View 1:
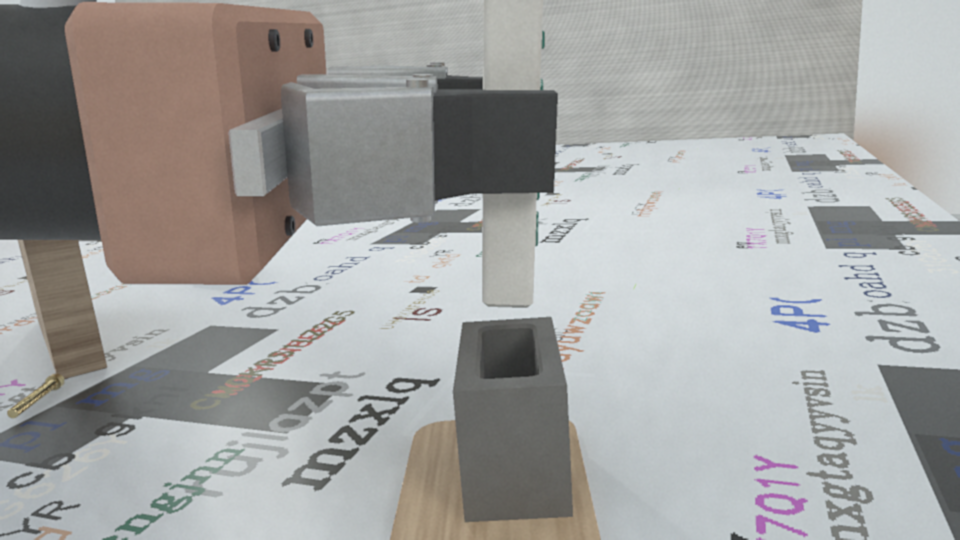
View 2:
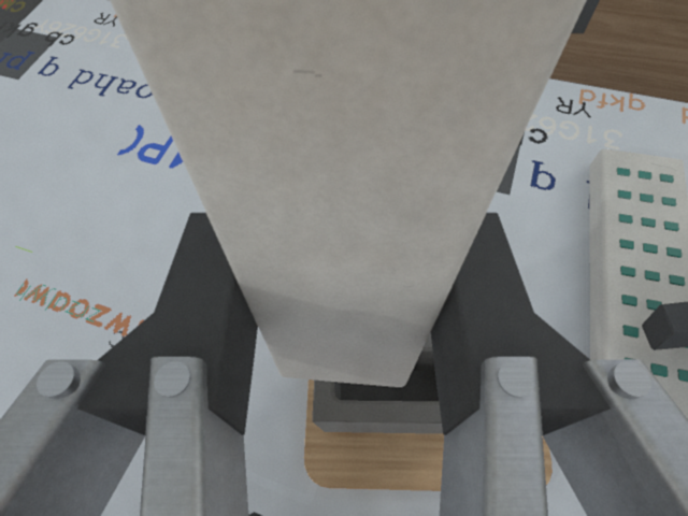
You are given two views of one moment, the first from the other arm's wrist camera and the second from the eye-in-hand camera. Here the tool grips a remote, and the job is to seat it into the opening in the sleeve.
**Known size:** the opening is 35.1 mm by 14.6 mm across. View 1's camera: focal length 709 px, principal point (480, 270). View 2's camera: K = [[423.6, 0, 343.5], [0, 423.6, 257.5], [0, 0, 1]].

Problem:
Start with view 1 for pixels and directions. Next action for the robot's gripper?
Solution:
Swing the remote's tail end 4.6° left and 3.4° away from the camera, pivoting on its tip. Turn it 3.5° counterclockwise, as seen from its tail end. Shift the remote 2 mm left and 14 mm towards the camera. Then slide it straight in.
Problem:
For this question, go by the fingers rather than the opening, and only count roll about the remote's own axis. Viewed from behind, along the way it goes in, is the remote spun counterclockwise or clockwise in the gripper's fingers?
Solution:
clockwise
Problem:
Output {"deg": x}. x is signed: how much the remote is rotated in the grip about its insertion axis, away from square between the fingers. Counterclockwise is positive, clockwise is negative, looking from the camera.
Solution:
{"deg": -4.8}
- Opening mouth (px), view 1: (508, 348)
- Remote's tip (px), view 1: (509, 286)
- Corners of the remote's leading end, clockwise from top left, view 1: (494, 268), (529, 269), (528, 308), (486, 306)
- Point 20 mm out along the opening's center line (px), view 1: (503, 275)
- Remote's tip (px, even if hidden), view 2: (343, 359)
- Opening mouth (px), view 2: (393, 374)
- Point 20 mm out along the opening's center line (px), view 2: (397, 358)
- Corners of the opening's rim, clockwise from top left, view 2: (334, 349), (451, 350), (456, 401), (333, 399)
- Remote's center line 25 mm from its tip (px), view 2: (343, 323)
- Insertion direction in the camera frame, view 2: [0.06, 0.45, 0.89]
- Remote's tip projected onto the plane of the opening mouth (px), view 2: (346, 369)
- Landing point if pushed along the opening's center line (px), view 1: (512, 329)
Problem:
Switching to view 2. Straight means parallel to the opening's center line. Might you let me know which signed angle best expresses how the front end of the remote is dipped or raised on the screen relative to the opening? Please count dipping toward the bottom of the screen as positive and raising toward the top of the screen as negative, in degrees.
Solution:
+4.5°
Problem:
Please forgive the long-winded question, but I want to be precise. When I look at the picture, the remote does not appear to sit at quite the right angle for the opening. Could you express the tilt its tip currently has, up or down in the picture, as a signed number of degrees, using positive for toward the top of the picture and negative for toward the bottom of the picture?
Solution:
-4.5°
